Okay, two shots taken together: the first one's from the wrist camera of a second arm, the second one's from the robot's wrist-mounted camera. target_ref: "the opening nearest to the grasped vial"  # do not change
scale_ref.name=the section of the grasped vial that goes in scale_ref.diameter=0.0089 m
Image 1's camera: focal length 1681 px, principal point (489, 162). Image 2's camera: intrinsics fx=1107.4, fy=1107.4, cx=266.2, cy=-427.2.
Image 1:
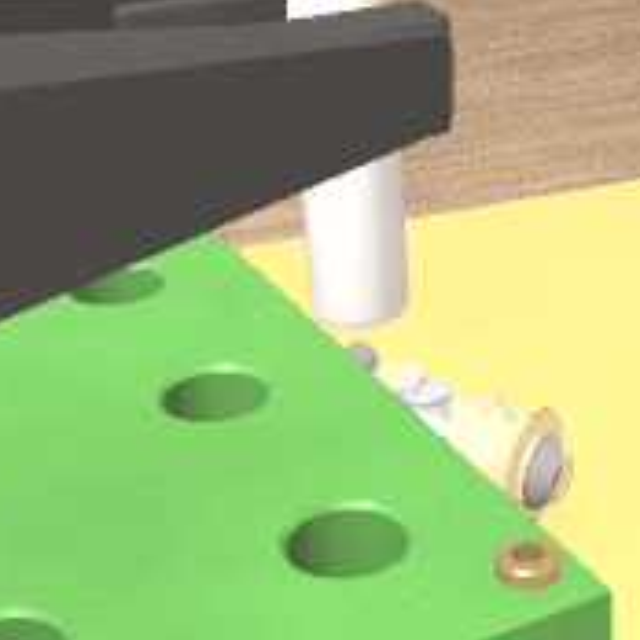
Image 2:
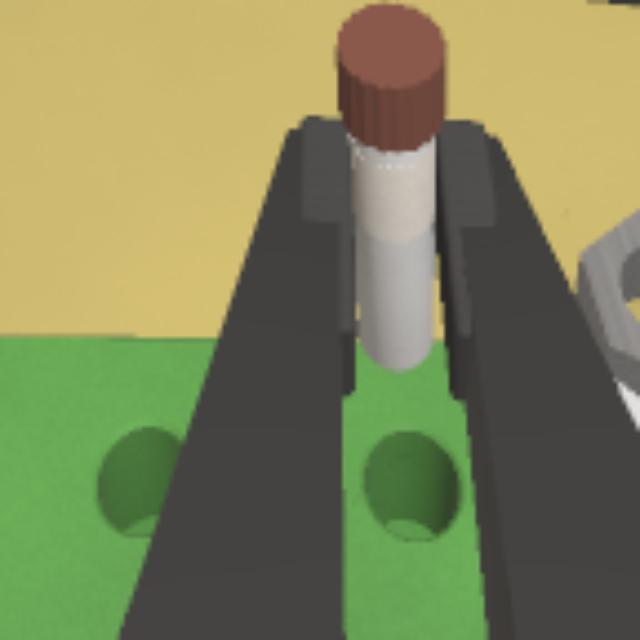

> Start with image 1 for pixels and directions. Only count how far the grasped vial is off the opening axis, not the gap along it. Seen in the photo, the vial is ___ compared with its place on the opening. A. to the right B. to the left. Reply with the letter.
A

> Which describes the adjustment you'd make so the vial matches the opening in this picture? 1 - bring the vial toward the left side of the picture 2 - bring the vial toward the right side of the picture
1

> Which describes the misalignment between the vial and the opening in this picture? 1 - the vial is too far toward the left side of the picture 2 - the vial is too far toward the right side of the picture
2

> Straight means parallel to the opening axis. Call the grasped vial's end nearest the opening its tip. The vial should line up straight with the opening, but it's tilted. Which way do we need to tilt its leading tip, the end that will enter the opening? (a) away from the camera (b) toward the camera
a

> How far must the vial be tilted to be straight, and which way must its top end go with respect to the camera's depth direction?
2 degrees, top end toward the camera

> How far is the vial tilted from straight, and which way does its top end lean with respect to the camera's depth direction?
2 degrees, top end away from the camera

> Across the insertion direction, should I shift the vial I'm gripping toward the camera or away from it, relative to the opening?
I should shift it toward the camera.

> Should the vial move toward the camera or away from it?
toward

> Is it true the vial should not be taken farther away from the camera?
Yes
